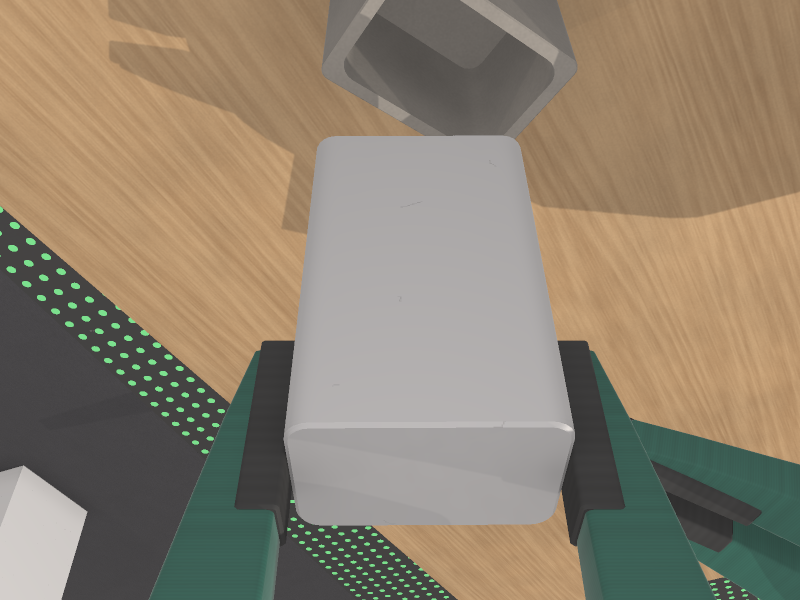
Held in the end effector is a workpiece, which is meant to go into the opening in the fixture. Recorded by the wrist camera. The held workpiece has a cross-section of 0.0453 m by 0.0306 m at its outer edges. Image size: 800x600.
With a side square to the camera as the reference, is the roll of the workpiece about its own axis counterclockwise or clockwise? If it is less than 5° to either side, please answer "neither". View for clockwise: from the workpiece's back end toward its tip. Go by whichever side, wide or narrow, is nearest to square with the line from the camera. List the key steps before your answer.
Across its tip, its midline runs from x=322, y=190 to x=512, y=189
Square to the camera, that would run from x=323, y=193 to x=513, y=186
So it's rolled about 2° clockwise
Answer: neither

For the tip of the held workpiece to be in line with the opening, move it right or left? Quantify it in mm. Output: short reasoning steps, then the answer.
Tip at x=417, y=190, opening at x=449, y=70
Gap along the axis ≈ 29.5 mm
Pushed straight in, it lands at x=415, y=119
Its miss has a component of 37.2 px left
Scale that way ≈ 3.98 px/mm
Offset = 37.2 / 3.98 = 9.3 mm
Answer: Right, 9.3 mm

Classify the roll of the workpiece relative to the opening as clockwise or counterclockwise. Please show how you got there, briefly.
Across its tip, its midline runs from x=322, y=190 to x=512, y=189
Matched to the opening, that would run from x=336, y=145 to x=491, y=230
So it's rolled about 34° counterclockwise
Answer: Counterclockwise

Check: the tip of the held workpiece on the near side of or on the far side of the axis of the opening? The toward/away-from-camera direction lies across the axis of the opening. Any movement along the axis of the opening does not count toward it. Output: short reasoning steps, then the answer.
Tip at x=417, y=190, opening at x=449, y=70
Gap along the axis ≈ 29.5 mm
Pushed straight in, it lands at x=415, y=119
Its miss has a component of 46.4 px to the far side
Scale that way ≈ 3.5 px/mm
Offset = 46.4 / 3.5 = 13.3 mm
Answer: Far side
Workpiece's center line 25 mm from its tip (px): x=420, y=263
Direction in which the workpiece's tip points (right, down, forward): [-0.01, -0.71, 0.70]
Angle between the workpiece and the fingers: 1°
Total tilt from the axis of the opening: 0°
